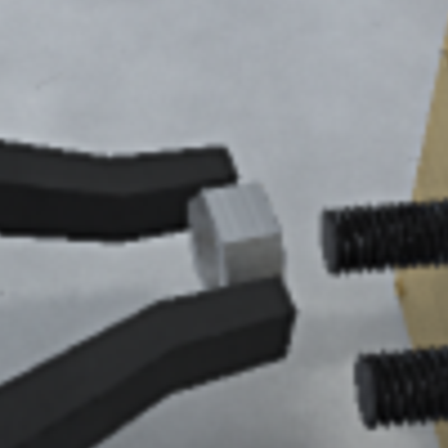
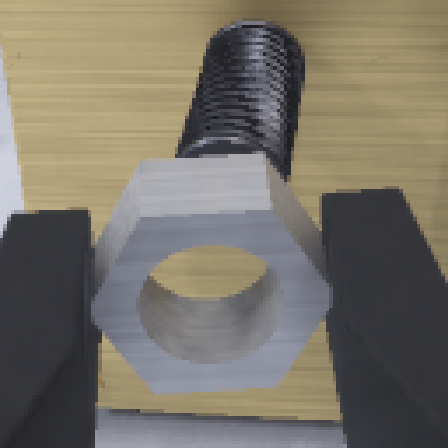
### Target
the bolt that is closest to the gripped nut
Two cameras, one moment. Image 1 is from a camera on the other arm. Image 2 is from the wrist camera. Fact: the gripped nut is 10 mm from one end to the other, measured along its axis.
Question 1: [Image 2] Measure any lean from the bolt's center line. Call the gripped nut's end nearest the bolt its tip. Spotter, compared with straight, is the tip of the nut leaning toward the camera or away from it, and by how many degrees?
Away from the camera, 6°
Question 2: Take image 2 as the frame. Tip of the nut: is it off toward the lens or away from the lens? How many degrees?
Away from the lens, 6°
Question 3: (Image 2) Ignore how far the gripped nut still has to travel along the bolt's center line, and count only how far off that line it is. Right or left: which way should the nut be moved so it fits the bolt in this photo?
right
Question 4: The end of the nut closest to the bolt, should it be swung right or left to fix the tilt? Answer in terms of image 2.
It should be swung right.
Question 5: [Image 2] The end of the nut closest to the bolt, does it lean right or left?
It leans left.
